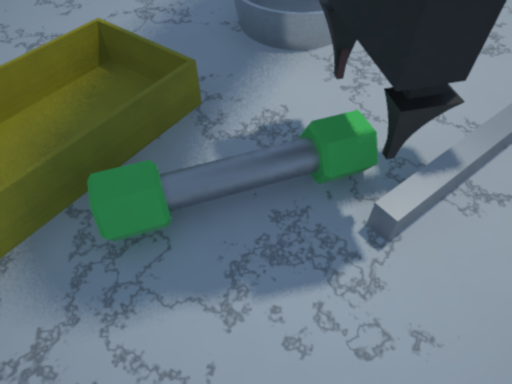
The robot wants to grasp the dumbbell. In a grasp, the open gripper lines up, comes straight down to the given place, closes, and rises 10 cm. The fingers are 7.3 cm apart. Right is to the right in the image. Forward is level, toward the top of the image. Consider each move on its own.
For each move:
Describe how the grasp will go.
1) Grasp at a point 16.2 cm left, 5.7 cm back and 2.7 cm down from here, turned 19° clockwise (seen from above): It slips out as the fingers close.
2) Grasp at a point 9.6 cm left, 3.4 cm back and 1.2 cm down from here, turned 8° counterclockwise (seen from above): The fingers miss it, and close on air.
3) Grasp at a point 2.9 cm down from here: It swings in the fingers, since they grip too far from its center of mass.
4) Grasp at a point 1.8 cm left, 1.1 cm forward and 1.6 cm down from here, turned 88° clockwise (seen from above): A finger catches its edge, and pushes it aside.
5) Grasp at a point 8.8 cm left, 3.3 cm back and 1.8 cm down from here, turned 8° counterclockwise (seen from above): It slips out of the fingers as they lift.
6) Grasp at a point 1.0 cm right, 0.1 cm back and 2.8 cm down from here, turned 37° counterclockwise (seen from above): A finger hits the steel bar on the way in.
